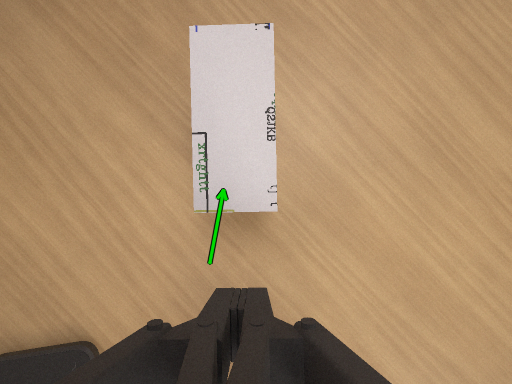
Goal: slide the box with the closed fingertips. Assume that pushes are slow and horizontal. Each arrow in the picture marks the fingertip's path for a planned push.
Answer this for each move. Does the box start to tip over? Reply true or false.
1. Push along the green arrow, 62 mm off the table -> false
